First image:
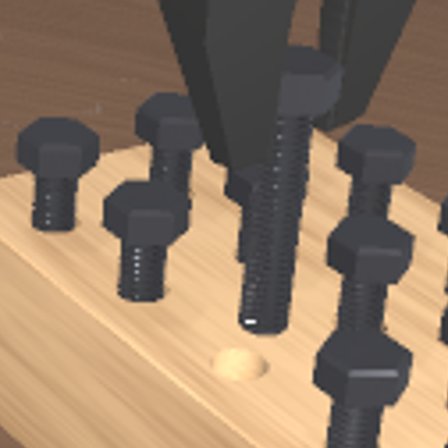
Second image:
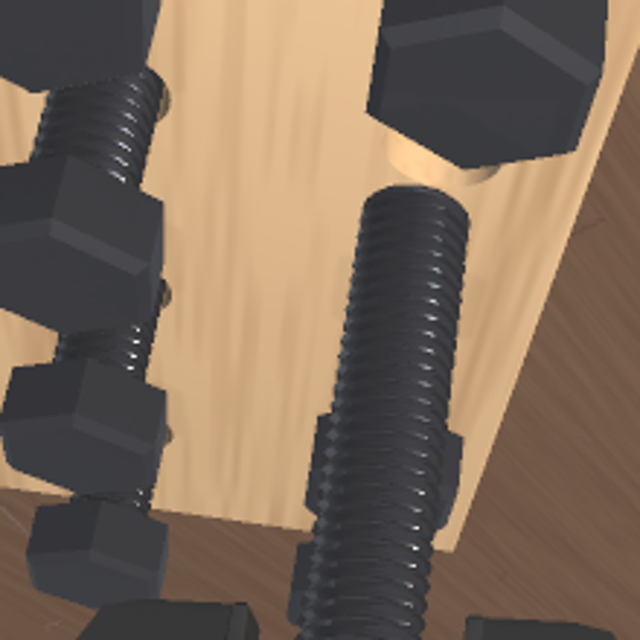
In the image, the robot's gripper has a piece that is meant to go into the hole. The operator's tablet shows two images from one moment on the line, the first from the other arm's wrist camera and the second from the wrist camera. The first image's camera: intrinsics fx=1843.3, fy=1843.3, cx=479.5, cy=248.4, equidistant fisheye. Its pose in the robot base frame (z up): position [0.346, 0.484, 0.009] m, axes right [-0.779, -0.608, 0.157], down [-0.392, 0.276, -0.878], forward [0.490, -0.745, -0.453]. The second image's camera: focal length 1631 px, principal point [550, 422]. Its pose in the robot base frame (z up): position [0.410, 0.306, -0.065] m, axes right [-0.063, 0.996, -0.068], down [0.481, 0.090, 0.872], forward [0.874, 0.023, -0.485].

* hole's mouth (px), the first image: [239, 364]
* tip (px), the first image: [262, 324]
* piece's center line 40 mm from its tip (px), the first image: [291, 85]
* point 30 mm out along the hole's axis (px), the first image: [258, 193]
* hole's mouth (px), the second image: [443, 149]
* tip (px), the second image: [416, 215]
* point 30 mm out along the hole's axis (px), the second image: [399, 505]
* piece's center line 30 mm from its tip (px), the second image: [364, 603]
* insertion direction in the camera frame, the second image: [0.07, -0.87, 0.48]
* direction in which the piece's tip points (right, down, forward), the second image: [0.07, -0.87, 0.48]
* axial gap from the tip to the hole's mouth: 8.3 mm
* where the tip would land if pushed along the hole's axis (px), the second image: [428, 123]
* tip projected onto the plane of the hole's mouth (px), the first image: [257, 370]

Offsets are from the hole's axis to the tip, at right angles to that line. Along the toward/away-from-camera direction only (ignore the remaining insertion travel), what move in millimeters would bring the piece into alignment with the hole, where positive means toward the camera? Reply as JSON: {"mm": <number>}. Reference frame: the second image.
{"mm": -2.8}

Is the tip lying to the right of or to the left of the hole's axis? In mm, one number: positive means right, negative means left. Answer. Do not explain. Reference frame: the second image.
-1.4

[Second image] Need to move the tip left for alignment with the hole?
no
